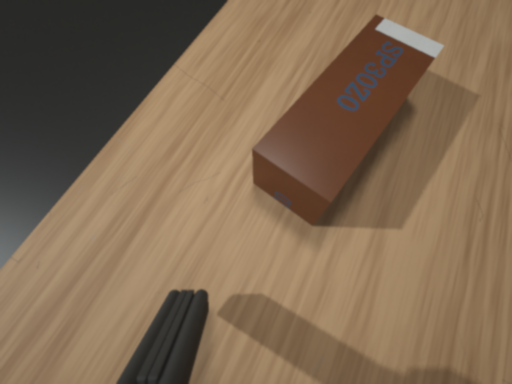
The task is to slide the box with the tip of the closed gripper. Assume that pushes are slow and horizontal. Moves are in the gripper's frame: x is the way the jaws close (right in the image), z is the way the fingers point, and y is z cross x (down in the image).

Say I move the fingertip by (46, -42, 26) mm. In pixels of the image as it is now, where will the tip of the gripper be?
(298, 182)

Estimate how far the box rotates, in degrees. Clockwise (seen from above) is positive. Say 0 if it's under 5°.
0
